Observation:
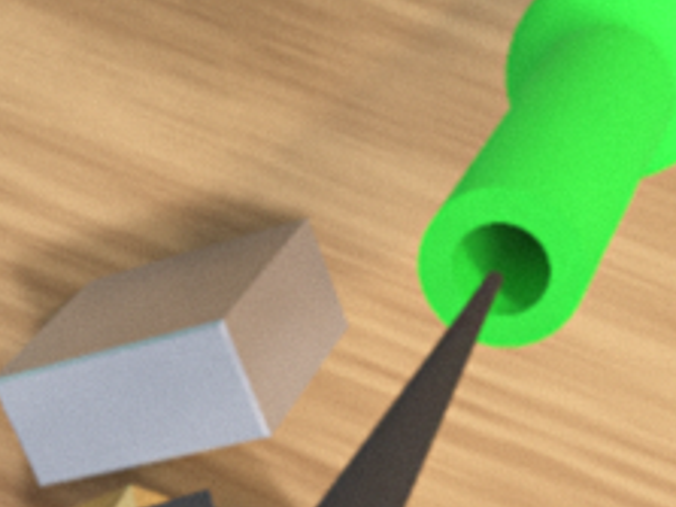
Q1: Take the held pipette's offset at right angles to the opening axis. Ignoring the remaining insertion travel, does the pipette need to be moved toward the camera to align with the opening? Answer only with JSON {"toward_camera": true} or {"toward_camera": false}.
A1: {"toward_camera": false}

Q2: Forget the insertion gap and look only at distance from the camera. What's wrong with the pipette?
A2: Too close to the camera.

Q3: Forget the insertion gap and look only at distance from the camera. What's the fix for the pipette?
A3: Move it away from the camera.

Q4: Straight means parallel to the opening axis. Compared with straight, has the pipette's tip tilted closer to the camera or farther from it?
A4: Closer to the camera.

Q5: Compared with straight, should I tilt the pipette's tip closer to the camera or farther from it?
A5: Farther from the camera.

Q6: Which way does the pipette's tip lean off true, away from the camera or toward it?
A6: Toward
